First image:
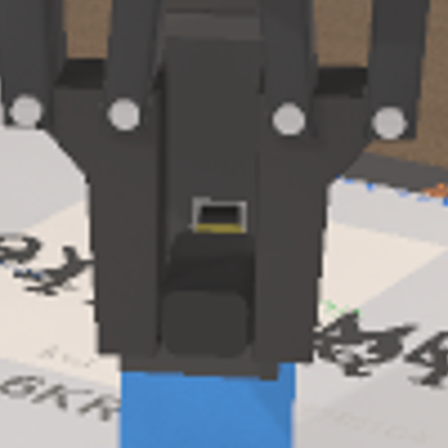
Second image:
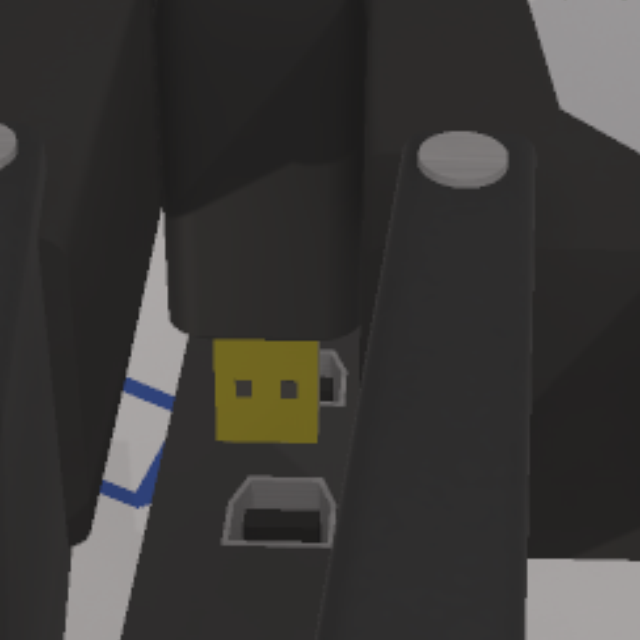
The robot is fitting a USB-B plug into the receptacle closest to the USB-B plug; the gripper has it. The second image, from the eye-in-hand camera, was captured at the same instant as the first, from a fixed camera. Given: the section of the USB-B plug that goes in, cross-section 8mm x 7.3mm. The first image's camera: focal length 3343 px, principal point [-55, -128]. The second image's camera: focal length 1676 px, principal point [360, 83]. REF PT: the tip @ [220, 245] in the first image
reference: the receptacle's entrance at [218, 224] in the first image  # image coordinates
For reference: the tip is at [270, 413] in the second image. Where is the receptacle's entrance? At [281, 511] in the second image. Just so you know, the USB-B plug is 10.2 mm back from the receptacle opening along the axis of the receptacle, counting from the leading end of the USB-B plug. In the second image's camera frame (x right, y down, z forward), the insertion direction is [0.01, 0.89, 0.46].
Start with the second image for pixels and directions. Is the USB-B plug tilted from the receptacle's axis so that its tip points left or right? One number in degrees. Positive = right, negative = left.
-1.0

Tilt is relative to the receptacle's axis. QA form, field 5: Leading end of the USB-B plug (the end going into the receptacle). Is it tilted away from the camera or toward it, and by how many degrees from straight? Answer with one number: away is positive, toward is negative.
3.3°

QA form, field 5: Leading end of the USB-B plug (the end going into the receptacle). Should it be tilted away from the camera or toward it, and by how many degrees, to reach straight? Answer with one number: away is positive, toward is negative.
-3.3°

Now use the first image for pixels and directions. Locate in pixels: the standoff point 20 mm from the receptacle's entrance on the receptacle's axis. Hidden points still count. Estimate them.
[214, 264]

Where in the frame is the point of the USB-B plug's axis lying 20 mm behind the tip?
[213, 279]

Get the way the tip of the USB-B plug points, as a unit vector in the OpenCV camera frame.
[0.14, -0.17, 0.98]

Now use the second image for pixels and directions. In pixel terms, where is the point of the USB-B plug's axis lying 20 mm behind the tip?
[267, 211]

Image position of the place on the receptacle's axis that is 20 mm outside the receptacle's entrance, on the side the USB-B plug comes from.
[274, 314]

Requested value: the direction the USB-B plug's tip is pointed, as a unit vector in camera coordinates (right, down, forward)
[-0.02, 0.86, 0.50]

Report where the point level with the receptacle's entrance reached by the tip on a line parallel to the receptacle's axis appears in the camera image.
[273, 510]

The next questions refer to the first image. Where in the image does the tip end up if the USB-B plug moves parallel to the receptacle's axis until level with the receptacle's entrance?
[222, 225]
